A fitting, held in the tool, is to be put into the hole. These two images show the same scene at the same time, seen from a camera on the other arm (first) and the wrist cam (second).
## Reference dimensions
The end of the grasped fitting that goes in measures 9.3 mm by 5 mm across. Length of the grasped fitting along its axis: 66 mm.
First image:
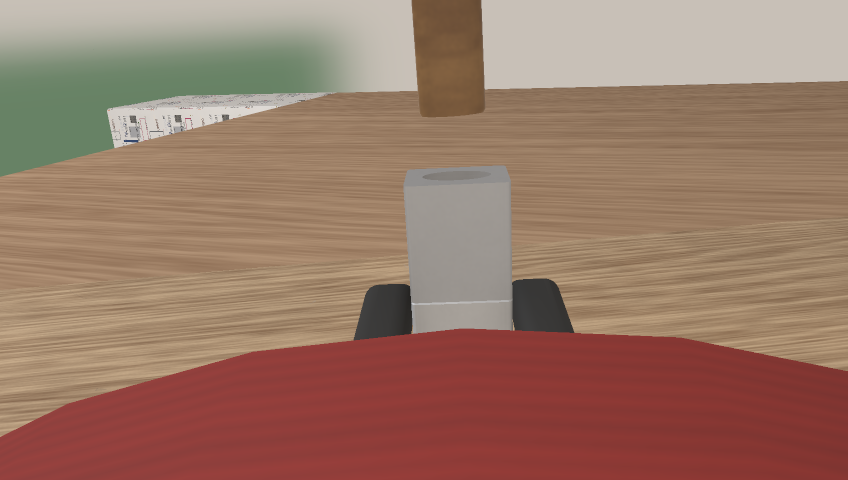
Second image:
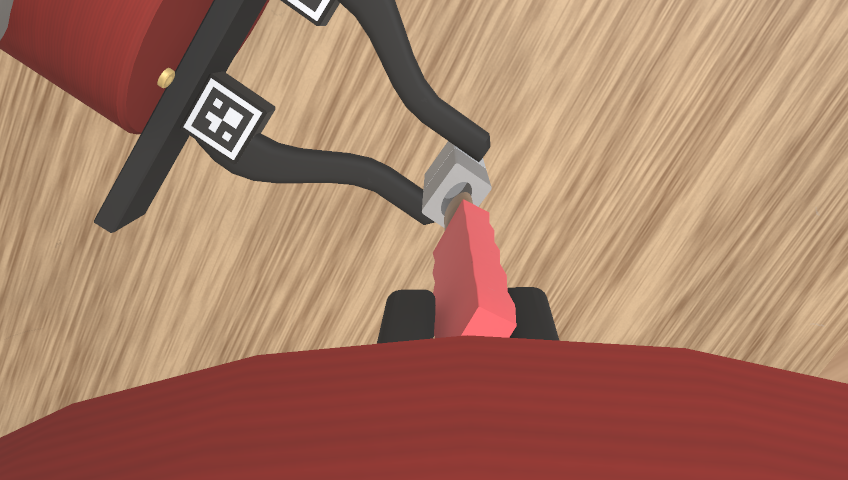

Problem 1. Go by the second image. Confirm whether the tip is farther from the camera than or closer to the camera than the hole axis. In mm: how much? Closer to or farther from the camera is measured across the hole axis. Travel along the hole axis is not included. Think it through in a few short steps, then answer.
The second image: tip at [457, 210], hole at [456, 199]
The first image: tip at [452, 113], hole at [456, 175]
Let g be the gap along the axis, d the offset away from the second image's camera, and s the offset to the right in the second image
s ≈ 0.1 mm
In the second image it looks 2.3 mm out along the axis: 0.28 g + 0.96 d = 2.3
In the first image it looks 8.6 mm out along the axis: 0.97 g + 0.15 d + 0.18 s = 8.6
Solving: g = 8.9 mm, d = -0.2 mm
Answer: closer, 0.2 mm

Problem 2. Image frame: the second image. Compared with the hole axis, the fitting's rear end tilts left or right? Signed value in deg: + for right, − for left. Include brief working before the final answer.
Tip at [457, 210]
50 mm back along its center line: [469, 302]
If it were straight, that would be at [467, 305]
The difference has a component of 2.1 px right
At about 6.57 px/mm, that's 2.1 / 6.57 = 0.3 mm
Its rear end leans asin(0.3 / 50) = 0° that way
Answer: 0

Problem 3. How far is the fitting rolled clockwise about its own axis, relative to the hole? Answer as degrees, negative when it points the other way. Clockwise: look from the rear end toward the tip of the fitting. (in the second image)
-7

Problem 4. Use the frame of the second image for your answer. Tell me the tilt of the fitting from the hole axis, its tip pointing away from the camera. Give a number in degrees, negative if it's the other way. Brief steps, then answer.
If it were straight, the fitting would be seen about 17° from end-on
It's seen about 16° from end-on
Its rear end leans 17 - 16 = 1° closer to the camera, so its tip points farther from the camera
Answer: 1

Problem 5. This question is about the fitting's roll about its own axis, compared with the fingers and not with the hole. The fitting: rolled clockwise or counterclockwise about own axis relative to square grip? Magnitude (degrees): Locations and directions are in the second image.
clockwise, 30°

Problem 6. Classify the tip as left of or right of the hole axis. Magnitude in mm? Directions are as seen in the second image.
right, 0.1 mm
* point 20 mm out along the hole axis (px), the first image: [450, 30]
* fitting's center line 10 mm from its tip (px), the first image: [448, 39]
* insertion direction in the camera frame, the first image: [0.05, 0.94, 0.32]
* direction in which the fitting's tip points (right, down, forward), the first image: [0.07, 0.94, 0.33]
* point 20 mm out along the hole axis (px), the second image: [458, 226]
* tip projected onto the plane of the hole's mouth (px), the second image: [456, 199]
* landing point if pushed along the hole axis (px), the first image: [455, 175]
